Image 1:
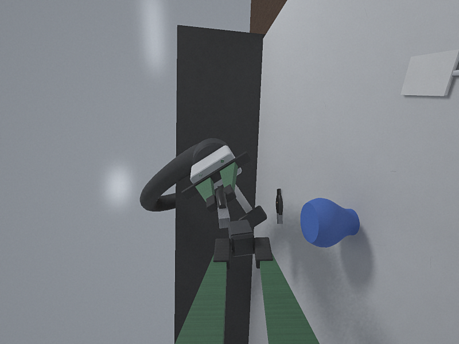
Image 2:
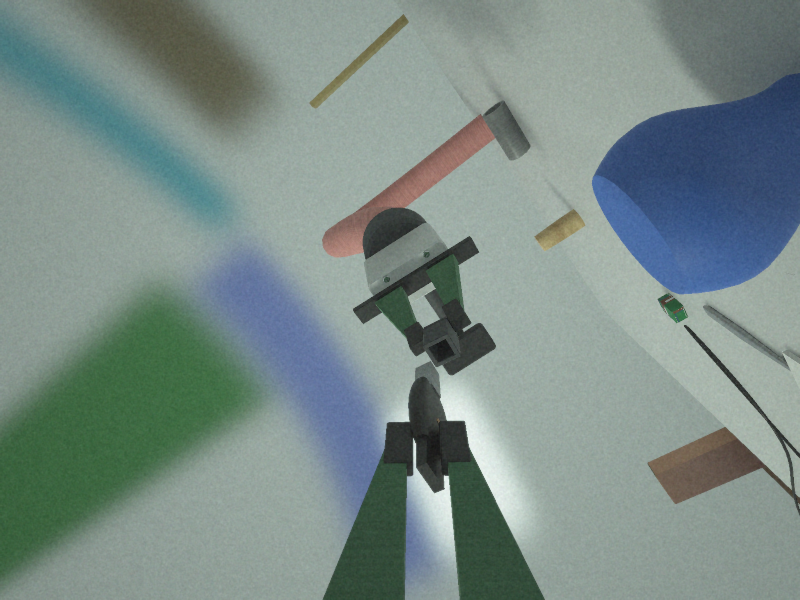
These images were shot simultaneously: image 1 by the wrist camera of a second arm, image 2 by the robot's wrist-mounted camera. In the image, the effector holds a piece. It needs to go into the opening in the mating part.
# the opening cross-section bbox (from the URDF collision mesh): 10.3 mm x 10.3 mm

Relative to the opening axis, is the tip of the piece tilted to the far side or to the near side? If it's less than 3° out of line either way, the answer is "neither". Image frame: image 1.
neither
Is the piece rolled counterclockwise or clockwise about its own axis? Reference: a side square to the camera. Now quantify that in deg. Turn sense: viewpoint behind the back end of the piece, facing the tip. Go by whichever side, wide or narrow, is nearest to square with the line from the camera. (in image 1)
Counterclockwise, 3°
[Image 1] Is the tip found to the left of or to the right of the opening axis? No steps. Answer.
Left
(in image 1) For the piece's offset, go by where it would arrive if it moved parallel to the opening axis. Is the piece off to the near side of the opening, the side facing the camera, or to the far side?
near
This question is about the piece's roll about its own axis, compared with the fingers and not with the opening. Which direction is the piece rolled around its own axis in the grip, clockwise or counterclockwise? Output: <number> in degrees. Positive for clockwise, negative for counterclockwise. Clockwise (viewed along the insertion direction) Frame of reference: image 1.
-27
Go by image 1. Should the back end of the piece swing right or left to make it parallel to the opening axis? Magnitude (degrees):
Left, 1°
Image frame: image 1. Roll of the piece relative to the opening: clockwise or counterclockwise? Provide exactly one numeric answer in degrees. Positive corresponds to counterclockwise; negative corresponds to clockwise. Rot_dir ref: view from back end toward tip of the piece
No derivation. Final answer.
-1
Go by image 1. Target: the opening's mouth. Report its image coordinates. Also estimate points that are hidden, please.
[238, 229]
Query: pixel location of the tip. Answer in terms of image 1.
[224, 223]
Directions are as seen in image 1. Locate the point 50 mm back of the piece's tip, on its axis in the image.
[221, 199]
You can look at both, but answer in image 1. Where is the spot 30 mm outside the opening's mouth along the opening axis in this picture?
[233, 213]
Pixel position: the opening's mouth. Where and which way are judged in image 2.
[441, 351]
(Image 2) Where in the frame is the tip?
[427, 370]
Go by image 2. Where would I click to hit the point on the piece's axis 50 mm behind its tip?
[429, 436]
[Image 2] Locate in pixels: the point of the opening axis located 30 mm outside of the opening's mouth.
[443, 382]
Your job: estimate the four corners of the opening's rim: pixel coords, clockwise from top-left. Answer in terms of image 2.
[428, 347], [445, 339], [455, 354], [438, 362]
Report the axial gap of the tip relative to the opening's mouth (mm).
10.4 mm
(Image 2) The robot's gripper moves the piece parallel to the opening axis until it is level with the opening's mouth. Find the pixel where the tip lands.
[427, 360]
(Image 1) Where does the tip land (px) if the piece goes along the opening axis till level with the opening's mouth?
[225, 229]
